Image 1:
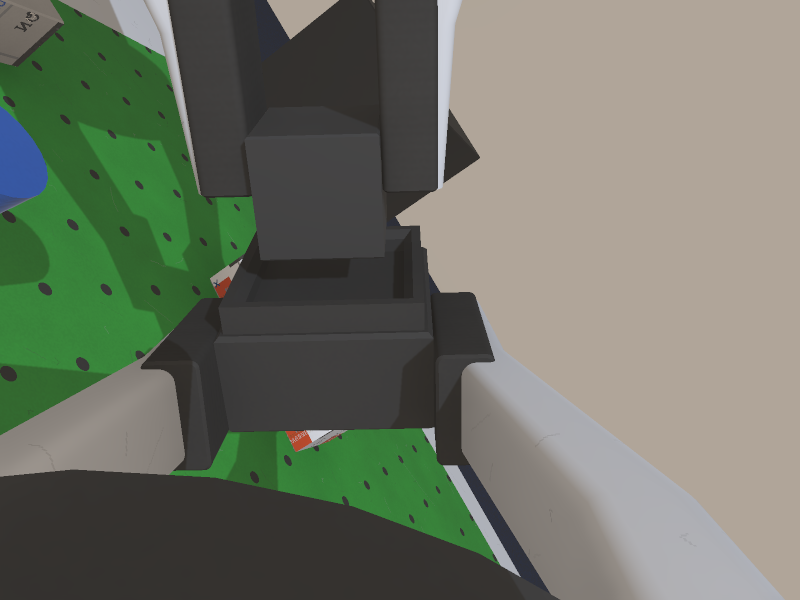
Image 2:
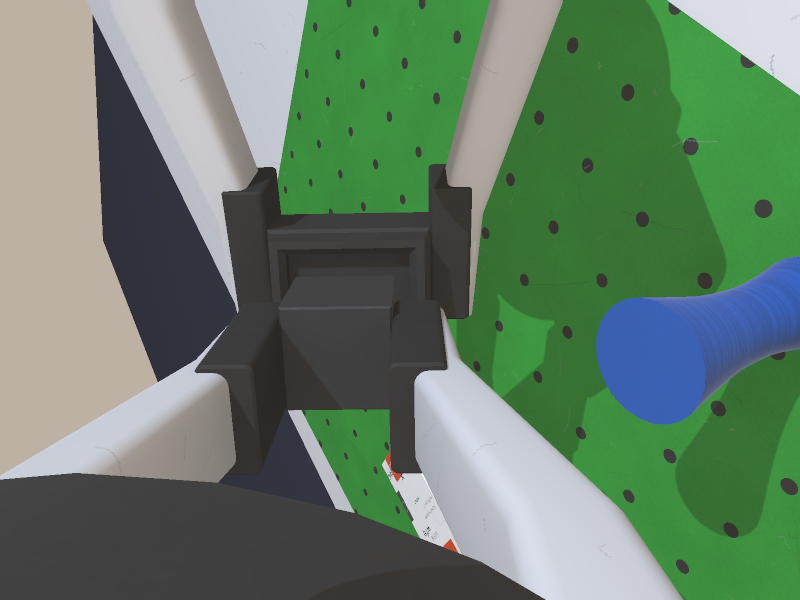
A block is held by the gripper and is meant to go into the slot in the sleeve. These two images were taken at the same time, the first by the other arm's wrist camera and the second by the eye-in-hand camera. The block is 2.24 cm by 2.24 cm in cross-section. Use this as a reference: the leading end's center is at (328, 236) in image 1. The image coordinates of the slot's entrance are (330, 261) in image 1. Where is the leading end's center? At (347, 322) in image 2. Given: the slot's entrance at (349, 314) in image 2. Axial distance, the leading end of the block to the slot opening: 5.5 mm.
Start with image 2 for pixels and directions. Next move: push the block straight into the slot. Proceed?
Yes. It's lined up and straight, so slide it straight in.
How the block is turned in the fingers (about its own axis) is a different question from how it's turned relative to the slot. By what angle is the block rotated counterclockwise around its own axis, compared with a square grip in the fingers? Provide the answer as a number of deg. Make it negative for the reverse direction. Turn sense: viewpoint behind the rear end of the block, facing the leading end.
0
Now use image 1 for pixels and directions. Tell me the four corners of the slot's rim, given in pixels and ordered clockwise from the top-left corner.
(270, 235), (403, 232), (404, 294), (242, 297)
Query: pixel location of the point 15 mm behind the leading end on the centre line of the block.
(322, 161)
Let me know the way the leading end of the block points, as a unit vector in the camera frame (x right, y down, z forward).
[0.03, 0.88, 0.47]
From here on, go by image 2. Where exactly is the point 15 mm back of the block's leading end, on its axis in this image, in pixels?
(341, 346)
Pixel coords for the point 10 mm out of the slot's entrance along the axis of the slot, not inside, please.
(345, 329)
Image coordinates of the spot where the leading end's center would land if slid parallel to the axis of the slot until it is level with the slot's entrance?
(349, 314)
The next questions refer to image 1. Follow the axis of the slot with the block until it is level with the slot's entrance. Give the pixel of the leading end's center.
(330, 261)
